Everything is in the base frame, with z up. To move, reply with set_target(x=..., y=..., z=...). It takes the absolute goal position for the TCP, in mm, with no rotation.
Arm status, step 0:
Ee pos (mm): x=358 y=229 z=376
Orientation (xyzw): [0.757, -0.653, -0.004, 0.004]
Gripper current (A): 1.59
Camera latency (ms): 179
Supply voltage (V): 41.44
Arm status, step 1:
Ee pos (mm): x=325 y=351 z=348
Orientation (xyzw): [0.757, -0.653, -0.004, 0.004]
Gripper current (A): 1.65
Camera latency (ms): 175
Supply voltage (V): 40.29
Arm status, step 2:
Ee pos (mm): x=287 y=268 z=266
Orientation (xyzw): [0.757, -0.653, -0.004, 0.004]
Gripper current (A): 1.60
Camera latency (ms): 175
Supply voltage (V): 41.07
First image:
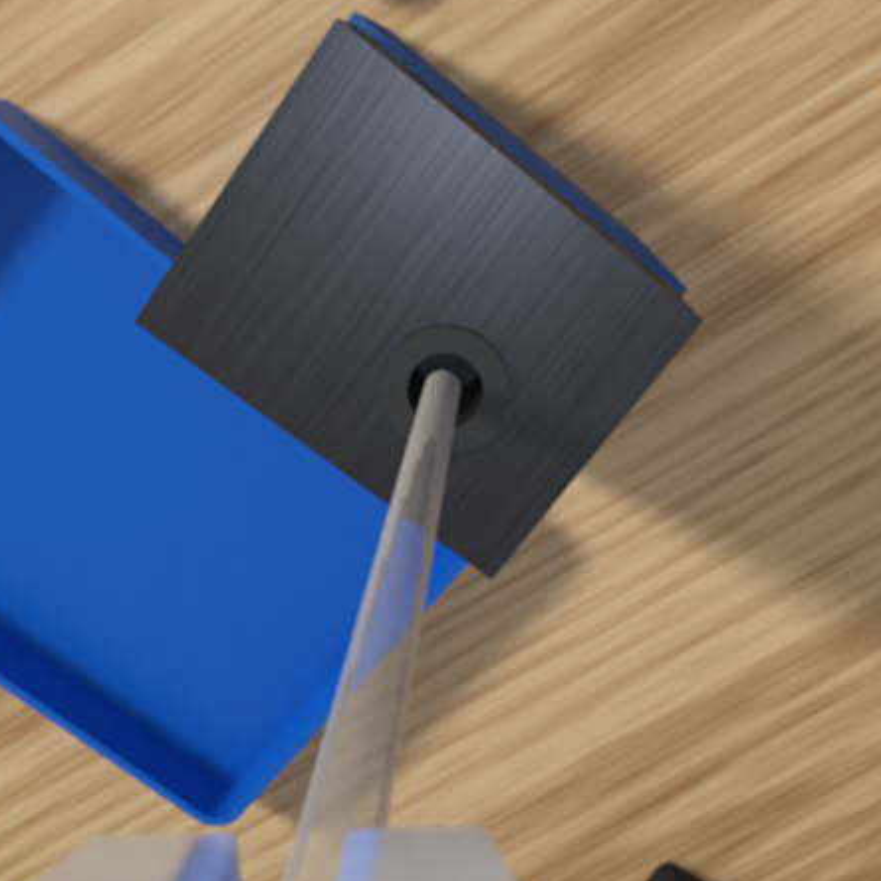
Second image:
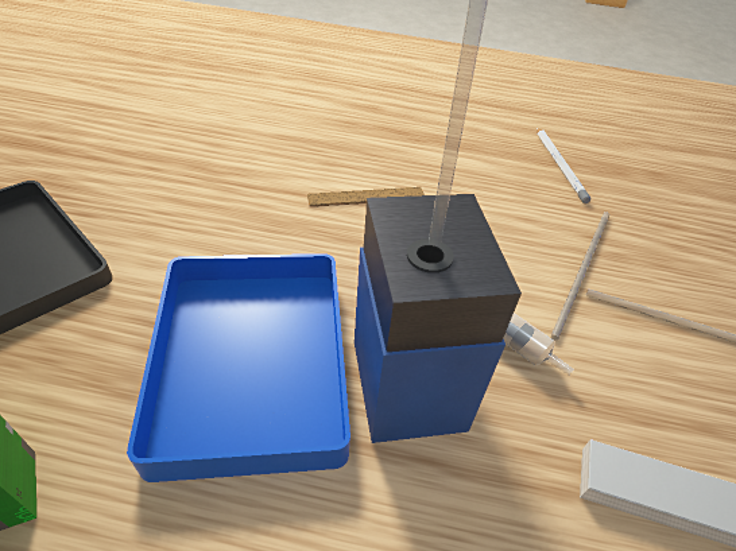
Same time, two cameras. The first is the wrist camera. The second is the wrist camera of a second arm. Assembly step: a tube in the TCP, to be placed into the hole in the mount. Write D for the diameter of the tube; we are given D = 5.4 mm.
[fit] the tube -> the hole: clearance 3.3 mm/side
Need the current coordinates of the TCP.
x=287 y=268 z=266

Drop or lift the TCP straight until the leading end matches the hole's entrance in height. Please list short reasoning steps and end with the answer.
Now at x=287 y=268 z=266
Move by x=0 y=0 z=-6
x: 287 + 0 = 287
y: 268 + 0 = 268
z: 266 - 6 = 260
Final answer: set_target(x=287, y=268, z=260)

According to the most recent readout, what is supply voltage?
41.07 V

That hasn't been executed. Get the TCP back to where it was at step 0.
set_target(x=358, y=229, z=376)
